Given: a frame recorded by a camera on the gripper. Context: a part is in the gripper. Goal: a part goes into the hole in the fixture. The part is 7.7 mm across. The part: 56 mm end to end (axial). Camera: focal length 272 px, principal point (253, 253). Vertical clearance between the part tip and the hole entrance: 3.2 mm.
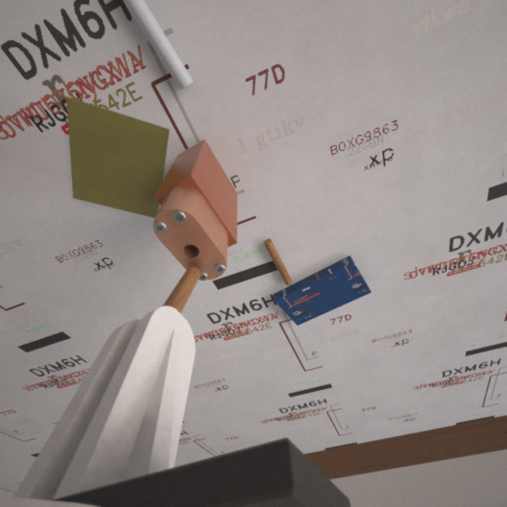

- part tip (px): (193, 273)
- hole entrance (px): (191, 251)
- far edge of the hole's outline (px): (189, 257)
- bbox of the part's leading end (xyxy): [185, 266, 200, 280]
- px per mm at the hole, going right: 2.1
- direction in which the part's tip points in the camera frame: [0.05, -0.37, 0.93]
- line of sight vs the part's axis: 30°
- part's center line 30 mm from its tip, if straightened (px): (183, 320)
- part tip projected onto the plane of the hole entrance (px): (194, 269)
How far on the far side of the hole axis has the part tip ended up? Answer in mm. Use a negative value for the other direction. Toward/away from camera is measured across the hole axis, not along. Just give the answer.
11.2
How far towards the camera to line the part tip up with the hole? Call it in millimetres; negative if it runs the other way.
11.2
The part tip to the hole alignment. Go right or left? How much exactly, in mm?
left, 3.3 mm
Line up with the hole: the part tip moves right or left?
left
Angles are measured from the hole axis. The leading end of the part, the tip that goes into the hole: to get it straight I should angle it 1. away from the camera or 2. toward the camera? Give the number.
2
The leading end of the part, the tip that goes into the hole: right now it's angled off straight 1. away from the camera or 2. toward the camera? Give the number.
1
